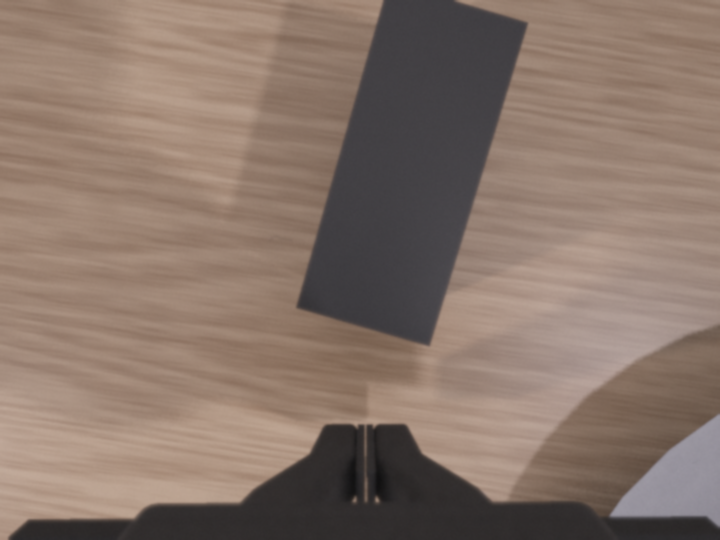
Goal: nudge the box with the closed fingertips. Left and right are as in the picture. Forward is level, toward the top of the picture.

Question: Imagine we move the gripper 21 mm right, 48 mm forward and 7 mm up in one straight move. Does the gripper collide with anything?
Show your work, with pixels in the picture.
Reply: Path of the gripper's tip: (365, 446) to (460, 248)
Height above the table: 19 mm to 26 mm
After 28 mm, a finger hits the box at (419, 325).
Answer: Yes.

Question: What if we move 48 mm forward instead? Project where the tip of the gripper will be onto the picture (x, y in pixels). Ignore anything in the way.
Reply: (365, 249)

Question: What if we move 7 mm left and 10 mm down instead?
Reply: (337, 433)

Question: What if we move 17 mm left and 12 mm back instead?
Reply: (295, 493)
